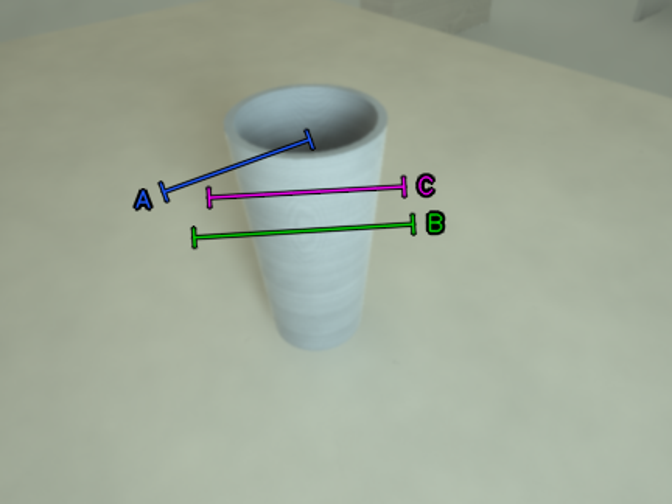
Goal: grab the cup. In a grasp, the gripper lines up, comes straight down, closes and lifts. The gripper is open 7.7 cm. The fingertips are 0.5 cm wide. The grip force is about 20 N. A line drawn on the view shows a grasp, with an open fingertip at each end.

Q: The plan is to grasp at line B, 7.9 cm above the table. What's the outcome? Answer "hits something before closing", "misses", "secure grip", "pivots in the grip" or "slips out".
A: slips out
